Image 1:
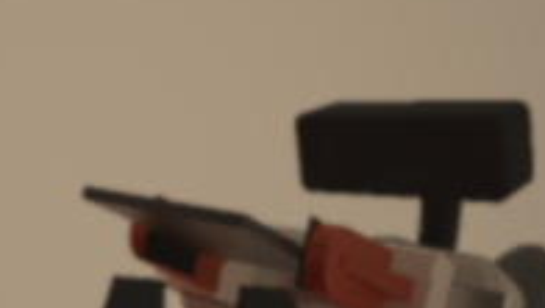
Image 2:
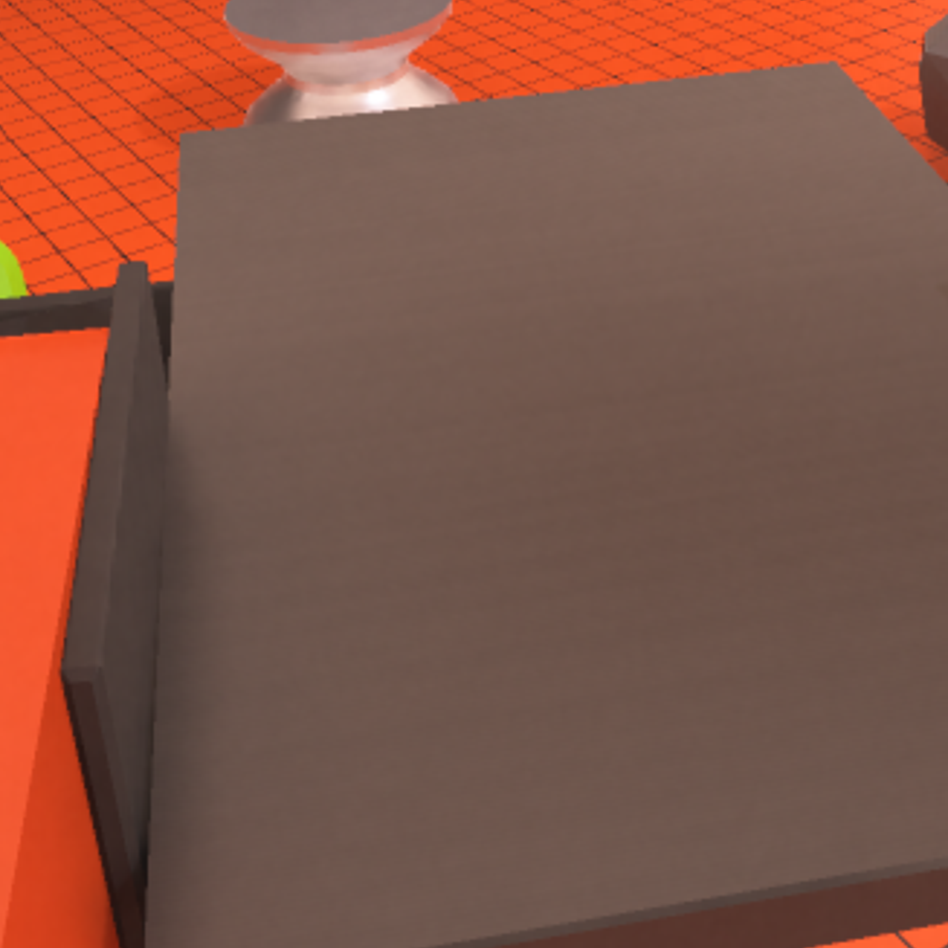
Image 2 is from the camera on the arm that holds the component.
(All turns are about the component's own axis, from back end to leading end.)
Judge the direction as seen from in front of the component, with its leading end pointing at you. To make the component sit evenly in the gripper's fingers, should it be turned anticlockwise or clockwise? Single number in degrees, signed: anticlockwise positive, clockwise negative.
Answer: 2
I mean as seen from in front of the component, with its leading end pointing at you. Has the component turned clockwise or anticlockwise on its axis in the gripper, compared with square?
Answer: clockwise
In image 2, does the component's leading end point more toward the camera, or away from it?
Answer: away
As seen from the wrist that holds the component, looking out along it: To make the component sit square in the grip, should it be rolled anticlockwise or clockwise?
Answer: clockwise
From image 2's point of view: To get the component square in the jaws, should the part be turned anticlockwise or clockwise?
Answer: clockwise
